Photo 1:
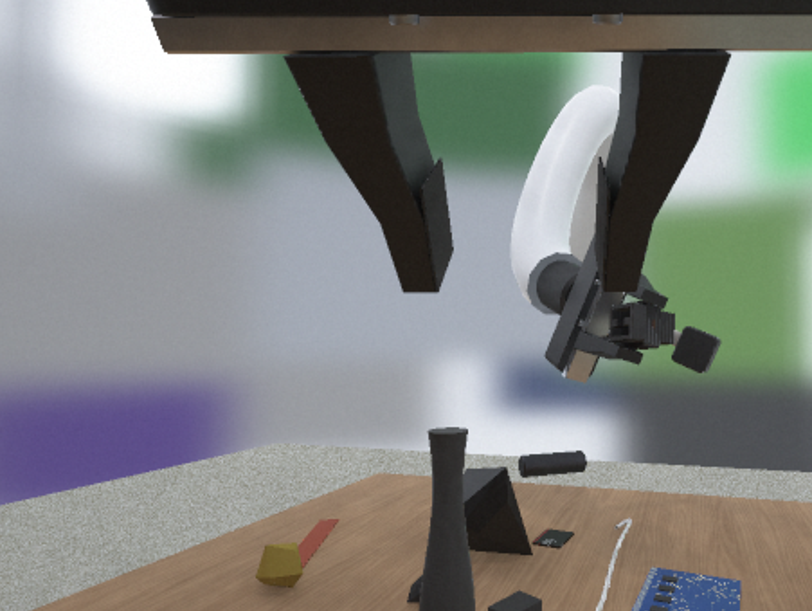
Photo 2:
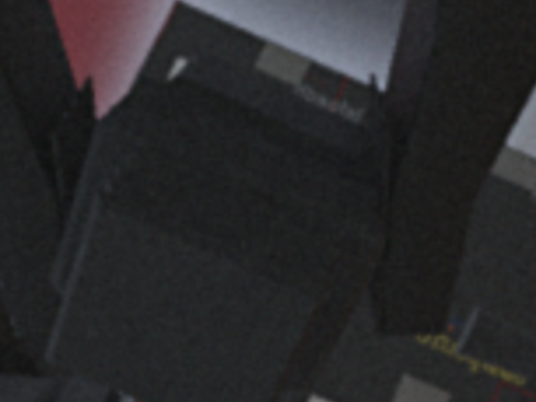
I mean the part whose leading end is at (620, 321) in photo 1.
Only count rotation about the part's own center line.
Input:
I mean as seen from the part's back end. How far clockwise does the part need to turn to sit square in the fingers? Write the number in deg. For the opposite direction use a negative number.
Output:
-23
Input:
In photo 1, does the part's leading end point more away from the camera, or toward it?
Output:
Toward
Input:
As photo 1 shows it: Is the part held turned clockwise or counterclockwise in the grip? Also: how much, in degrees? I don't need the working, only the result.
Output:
23° counterclockwise
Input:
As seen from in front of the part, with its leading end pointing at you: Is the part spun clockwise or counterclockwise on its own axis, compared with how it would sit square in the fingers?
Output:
Counterclockwise
